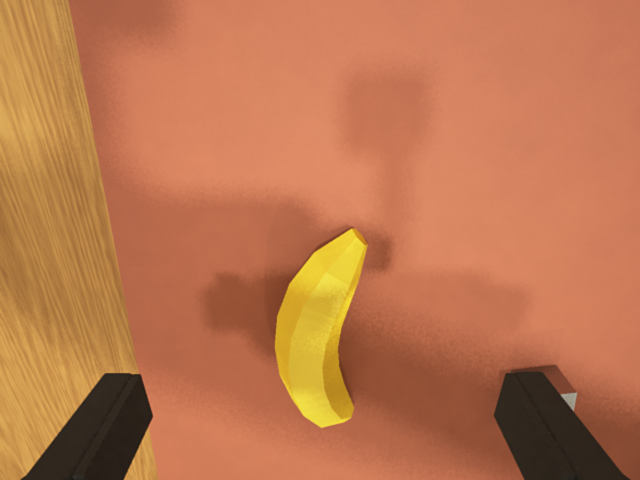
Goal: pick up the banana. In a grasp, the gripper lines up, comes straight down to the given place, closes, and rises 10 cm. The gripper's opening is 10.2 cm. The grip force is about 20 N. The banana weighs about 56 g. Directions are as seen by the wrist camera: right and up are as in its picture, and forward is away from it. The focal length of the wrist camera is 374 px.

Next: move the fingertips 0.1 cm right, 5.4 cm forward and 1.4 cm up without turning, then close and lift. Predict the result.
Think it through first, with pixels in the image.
Open fingertips: (207, 310) and (441, 309)
Their height above the table: 2.4 cm
Way in: clear.
The fingers overlap it by 0.2 cm from their tips.
They meet a corner or a slope.
That's too steep for friction to hold.
Answer: It slips out of the fingers as they lift.

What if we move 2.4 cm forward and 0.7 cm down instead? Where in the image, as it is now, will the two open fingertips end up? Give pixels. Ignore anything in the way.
(179, 387) and (466, 386)

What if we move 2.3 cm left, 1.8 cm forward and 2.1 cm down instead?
(103, 435) and (403, 435)

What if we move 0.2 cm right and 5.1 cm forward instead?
(207, 345) and (446, 345)

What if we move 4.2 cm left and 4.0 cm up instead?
(5, 256) and (355, 254)

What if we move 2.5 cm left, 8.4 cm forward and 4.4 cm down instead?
(174, 412) and (372, 412)

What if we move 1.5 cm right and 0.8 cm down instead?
(198, 423) and (548, 422)

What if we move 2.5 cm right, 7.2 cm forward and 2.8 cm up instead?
(267, 275) and (478, 274)

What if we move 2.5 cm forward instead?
(180, 365) and (464, 365)
